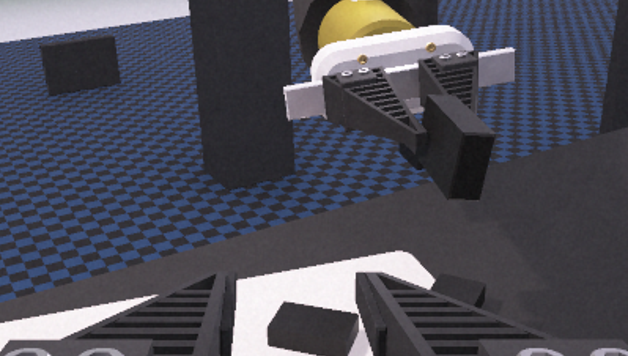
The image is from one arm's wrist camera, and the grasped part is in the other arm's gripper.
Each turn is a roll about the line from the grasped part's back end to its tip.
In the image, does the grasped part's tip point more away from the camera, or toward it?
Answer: toward
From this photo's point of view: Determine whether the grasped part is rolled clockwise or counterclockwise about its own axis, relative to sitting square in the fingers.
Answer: clockwise
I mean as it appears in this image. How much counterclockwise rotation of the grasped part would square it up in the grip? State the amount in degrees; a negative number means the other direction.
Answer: 13.9
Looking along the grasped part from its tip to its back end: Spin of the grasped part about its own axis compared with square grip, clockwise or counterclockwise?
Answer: clockwise
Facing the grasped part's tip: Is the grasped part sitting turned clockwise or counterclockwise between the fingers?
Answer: clockwise
